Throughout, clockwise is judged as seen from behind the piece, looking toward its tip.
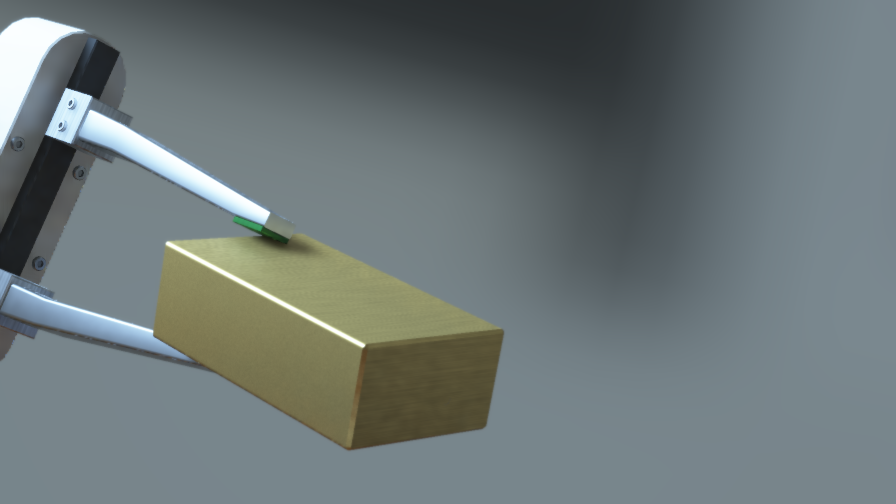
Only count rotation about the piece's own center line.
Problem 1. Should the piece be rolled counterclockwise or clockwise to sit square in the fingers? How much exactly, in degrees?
Counterclockwise, 22.7°
